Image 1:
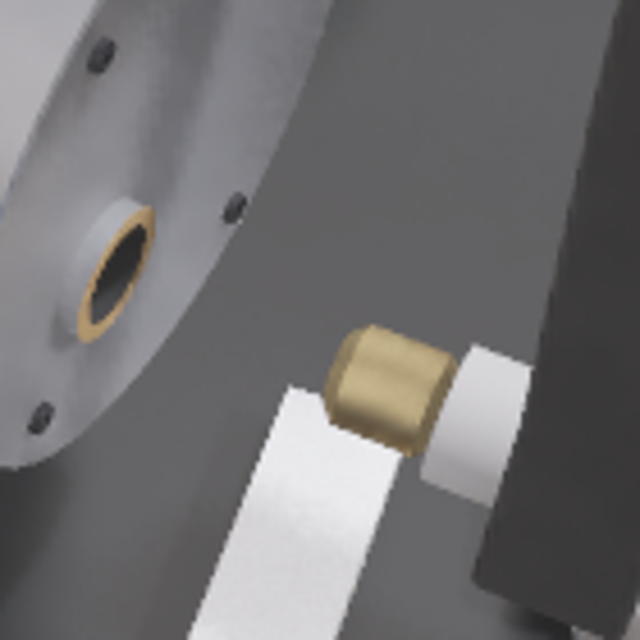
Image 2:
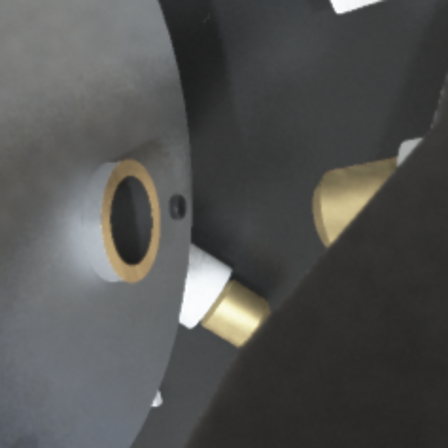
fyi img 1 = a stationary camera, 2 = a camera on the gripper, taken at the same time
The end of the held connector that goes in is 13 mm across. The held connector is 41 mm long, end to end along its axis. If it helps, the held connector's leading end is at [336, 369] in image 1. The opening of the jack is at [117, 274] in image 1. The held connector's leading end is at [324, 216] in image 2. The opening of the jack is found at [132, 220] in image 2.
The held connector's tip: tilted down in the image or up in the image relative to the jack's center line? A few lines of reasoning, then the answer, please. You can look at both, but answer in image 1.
Tip at [336, 369]
20 mm back along its center line: [496, 431]
If it were straight, that would be at [487, 444]
The difference has a component of 14.8 px up in the image
At about 8.58 px/mm, that's 14.8 / 8.58 = 1.7 mm
Its rear end leans asin(1.7 / 20) = 5° that way, so its tip points down in the image
Answer: down
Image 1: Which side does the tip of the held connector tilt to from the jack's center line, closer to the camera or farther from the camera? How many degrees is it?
closer, 7°
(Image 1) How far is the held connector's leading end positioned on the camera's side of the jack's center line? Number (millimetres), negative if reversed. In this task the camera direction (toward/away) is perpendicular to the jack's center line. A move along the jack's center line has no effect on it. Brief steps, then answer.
Image 1: tip at [336, 369], jack at [117, 274]
Image 2: tip at [324, 216], jack at [132, 220]
Let g be the gap along the axis, d the offset away from image 1's camera, and s the offset downward in image 1
s ≈ -1.5 mm
In image 1 it looks 28.1 mm out along the axis: 0.96 g + 0.29 d = 28.1
In image 2 it looks 1.1 mm across the axis (down is positive): -0.97 d + 0.24 s = 1.1
Solving: g = 29.7 mm, d = -1.5 mm
Answer: 1.5
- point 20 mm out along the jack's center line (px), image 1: [260, 345]
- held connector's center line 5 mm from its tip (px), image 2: [357, 210]
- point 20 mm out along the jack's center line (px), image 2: [262, 212]
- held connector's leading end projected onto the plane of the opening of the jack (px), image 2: [126, 228]
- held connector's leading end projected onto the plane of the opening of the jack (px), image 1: [119, 261]
